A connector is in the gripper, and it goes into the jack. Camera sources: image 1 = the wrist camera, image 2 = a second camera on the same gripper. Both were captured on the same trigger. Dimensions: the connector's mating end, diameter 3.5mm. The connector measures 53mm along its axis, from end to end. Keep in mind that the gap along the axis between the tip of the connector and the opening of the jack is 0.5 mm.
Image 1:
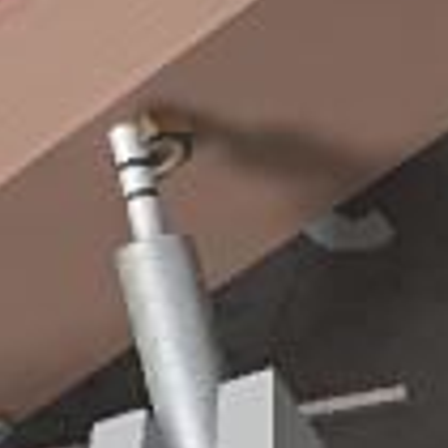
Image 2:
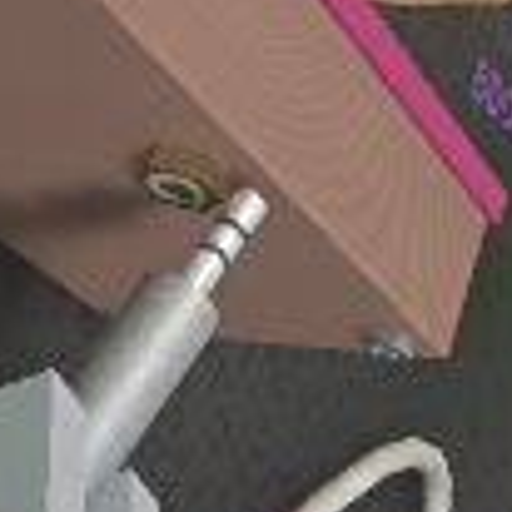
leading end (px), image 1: (124, 127)
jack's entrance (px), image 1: (157, 157)
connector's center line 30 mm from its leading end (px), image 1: (191, 391)
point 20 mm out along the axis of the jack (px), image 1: (234, 296)
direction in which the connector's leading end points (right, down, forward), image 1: [-0.26, -0.96, 0.11]
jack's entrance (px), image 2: (177, 189)
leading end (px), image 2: (253, 198)
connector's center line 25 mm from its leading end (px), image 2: (119, 386)
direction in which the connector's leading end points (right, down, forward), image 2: [0.51, -0.77, 0.38]
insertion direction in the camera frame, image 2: [0.30, -0.92, 0.24]
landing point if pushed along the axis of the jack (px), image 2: (255, 194)
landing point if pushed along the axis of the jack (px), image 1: (122, 124)
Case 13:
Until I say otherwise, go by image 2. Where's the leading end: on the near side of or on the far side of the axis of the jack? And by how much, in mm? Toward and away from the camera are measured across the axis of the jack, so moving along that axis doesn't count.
near side, 5.8 mm
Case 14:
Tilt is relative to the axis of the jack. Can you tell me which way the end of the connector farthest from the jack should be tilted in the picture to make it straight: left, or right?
Right
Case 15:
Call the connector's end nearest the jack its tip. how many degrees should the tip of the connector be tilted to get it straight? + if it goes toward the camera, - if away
+8°
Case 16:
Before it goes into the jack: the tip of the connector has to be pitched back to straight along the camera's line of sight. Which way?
Toward the lens
